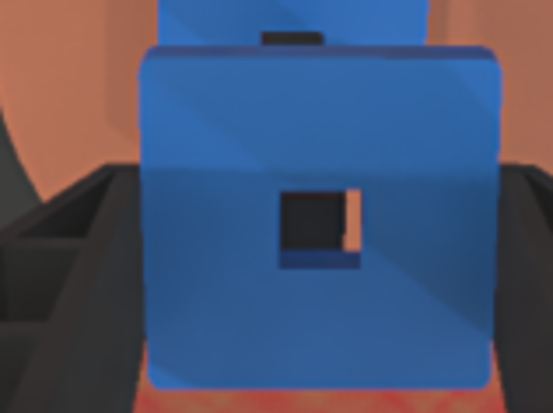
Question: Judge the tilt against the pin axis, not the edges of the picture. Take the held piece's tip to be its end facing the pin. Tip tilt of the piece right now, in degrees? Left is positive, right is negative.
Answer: -2°

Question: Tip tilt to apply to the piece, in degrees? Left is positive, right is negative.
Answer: +2°

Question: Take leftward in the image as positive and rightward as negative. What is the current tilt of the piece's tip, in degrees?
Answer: -2°

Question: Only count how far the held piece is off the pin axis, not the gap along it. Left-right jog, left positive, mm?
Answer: 1.1 mm

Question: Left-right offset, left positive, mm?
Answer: -1.1 mm

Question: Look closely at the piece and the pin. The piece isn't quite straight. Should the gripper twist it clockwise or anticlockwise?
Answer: clockwise

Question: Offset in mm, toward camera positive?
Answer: 3.4 mm

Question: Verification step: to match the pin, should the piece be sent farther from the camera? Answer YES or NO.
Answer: YES

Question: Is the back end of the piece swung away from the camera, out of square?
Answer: No

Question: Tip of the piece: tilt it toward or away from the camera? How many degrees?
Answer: Toward, 4°

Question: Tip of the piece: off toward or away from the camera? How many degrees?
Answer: Away, 4°
